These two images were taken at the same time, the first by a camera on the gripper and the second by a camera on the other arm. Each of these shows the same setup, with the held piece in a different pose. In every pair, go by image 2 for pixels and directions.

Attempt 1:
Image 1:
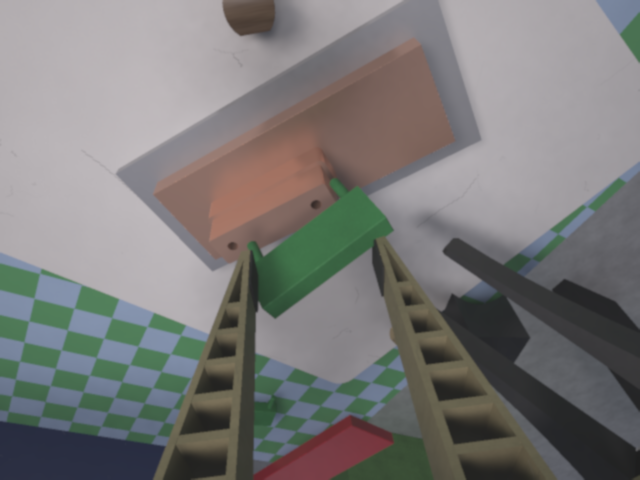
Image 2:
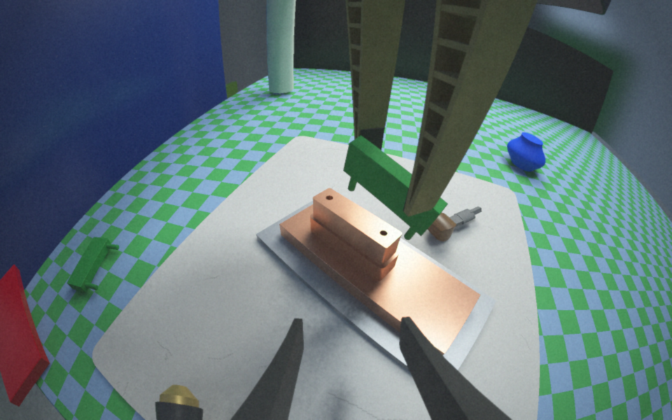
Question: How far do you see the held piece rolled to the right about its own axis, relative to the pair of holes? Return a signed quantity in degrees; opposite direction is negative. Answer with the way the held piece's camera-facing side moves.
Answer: 2
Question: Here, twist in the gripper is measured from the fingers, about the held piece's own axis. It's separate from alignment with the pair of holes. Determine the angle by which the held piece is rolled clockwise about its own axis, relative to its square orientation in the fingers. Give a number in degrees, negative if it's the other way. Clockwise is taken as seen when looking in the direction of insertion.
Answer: -25
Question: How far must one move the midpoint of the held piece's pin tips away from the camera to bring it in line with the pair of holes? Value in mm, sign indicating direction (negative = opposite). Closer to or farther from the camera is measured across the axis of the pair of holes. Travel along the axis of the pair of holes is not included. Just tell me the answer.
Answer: 2.4
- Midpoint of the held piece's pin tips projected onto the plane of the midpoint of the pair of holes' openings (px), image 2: (377, 220)

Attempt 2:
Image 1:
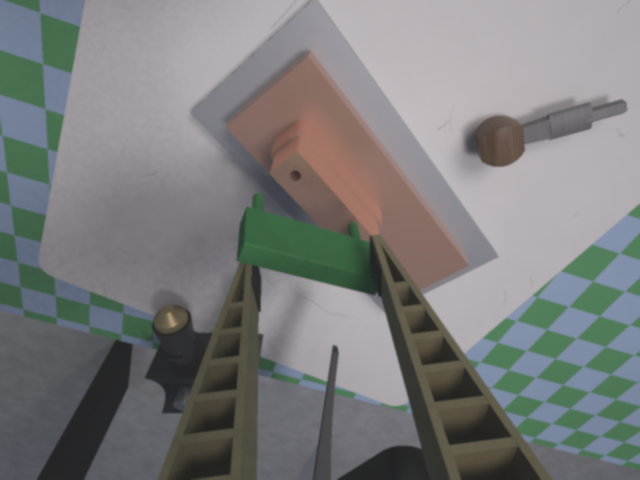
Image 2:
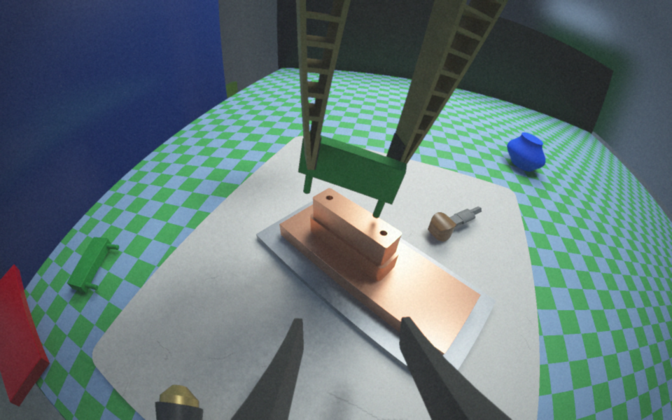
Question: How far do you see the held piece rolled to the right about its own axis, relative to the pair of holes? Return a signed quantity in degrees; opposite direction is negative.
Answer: 28
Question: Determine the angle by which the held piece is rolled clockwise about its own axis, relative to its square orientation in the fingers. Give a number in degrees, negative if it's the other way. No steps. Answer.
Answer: 28
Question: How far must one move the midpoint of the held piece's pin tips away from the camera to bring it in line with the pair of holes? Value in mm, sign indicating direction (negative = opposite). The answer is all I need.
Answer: -1.1
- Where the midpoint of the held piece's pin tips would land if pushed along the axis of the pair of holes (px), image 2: (340, 211)

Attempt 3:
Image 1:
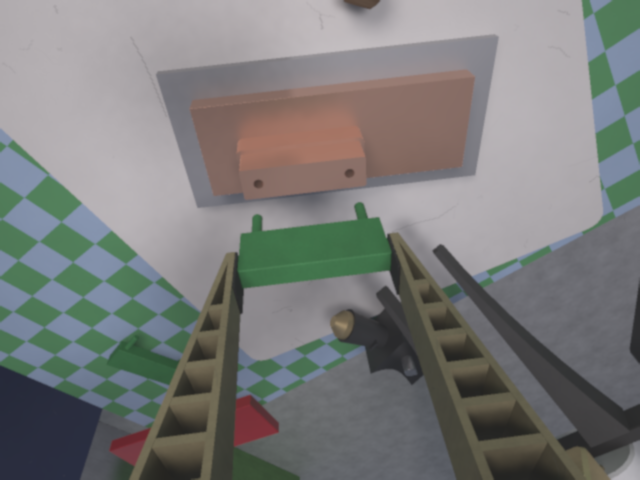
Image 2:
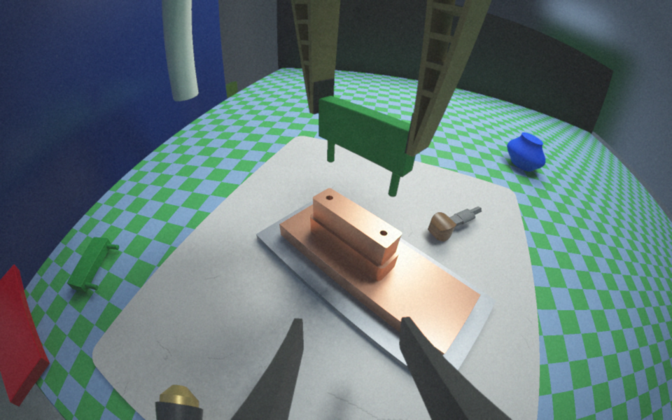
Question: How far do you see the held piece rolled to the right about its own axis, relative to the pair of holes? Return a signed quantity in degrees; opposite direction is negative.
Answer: 0
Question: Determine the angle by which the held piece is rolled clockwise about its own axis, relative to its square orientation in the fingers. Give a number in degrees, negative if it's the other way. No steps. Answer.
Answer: 0
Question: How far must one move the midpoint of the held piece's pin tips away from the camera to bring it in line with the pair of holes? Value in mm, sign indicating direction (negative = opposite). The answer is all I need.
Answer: 0.0
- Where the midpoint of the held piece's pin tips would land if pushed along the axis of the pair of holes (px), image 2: (354, 214)

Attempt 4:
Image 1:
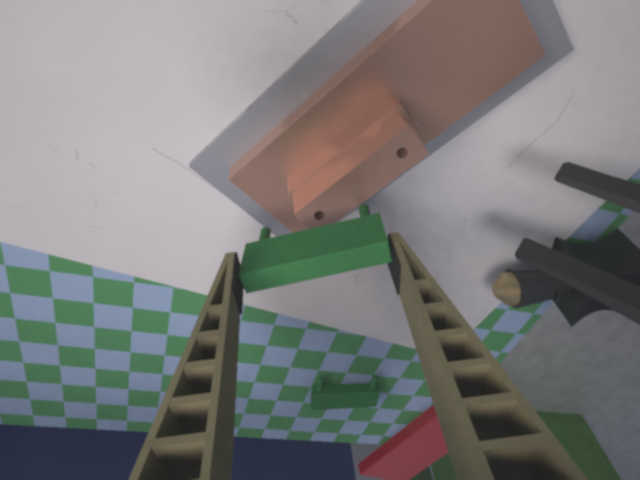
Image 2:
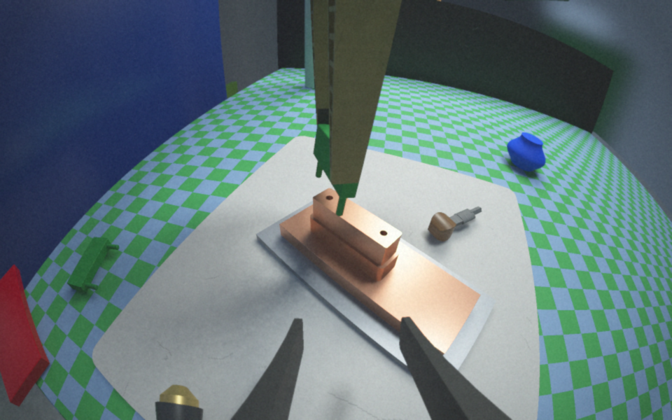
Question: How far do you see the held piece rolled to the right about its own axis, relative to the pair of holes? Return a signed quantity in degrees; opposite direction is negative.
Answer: -27
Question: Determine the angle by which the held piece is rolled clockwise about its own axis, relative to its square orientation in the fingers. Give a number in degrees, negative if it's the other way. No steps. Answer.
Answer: -9
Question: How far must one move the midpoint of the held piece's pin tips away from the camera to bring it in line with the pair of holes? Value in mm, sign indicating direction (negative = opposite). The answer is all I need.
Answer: -16.1
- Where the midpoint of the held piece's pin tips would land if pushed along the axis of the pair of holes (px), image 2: (327, 195)

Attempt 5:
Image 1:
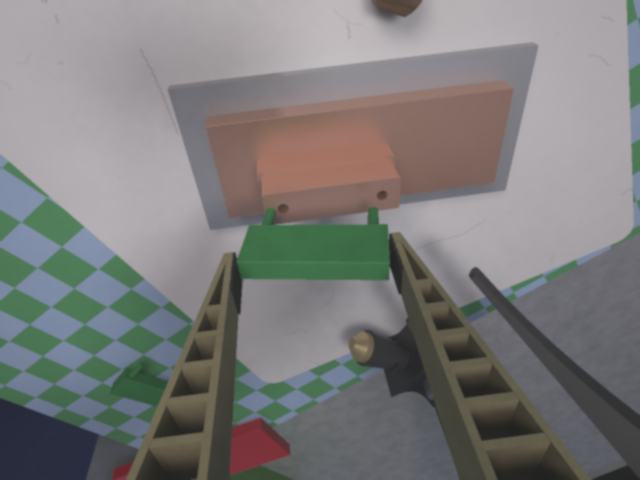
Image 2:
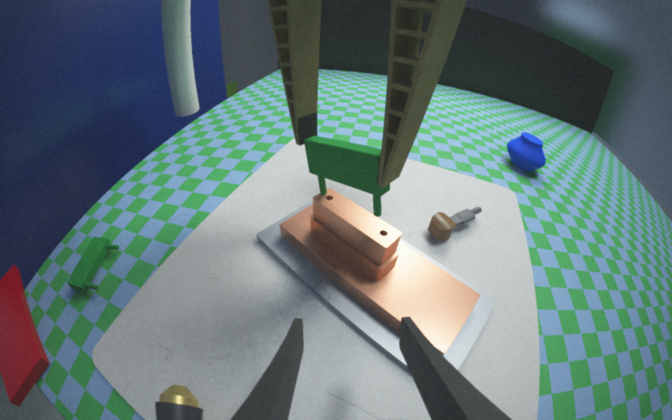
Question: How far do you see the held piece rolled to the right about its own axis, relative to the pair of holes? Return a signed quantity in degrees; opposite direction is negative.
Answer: 0
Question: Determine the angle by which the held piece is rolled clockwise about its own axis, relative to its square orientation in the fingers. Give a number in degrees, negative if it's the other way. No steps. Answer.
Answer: 0
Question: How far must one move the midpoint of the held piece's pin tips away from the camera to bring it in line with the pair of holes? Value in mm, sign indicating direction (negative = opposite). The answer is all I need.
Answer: -3.2
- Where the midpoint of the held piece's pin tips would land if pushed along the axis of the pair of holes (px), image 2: (347, 209)

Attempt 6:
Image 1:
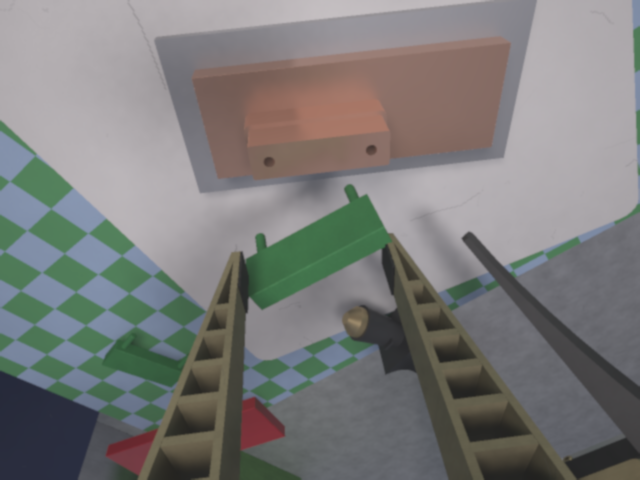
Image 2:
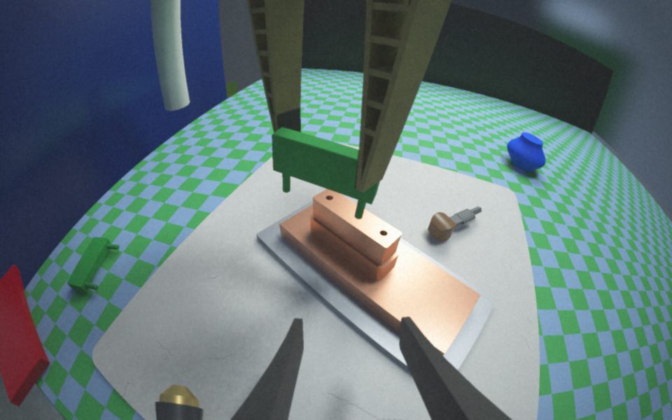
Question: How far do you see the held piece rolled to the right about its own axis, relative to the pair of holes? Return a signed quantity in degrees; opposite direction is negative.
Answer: 23
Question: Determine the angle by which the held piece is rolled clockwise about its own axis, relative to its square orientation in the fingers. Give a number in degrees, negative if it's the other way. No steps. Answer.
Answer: -23
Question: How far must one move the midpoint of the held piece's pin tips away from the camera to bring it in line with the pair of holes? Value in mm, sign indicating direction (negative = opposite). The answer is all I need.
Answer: 7.2
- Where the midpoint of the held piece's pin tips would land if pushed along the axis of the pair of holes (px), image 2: (321, 220)
